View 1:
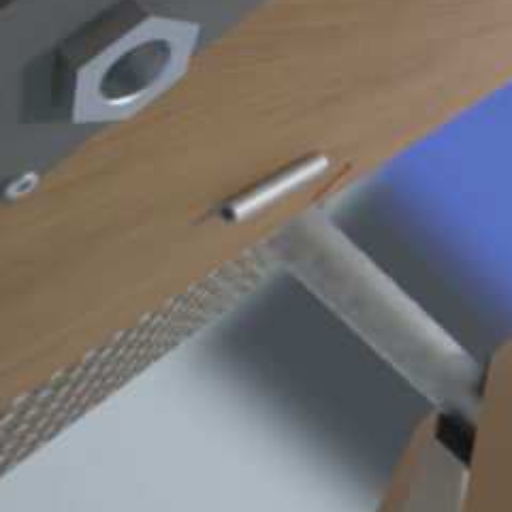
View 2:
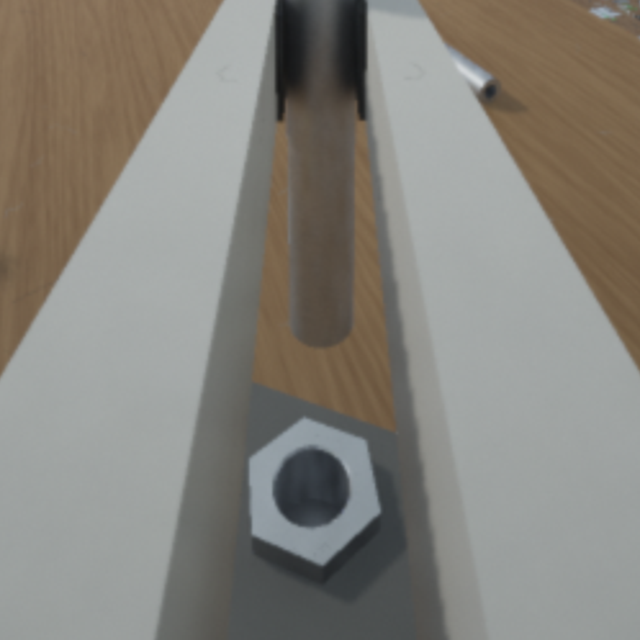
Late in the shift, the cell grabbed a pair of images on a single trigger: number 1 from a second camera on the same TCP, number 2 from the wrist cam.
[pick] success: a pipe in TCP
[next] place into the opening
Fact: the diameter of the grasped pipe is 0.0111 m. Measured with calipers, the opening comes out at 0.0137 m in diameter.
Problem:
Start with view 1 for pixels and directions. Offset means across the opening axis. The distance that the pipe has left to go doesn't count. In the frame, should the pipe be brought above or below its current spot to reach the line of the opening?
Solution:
Above

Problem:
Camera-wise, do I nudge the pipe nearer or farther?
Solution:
nearer

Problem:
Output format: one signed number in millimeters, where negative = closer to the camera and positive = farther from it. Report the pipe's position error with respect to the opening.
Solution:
1.2

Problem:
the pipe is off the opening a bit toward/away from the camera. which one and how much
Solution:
away, 1.2 mm
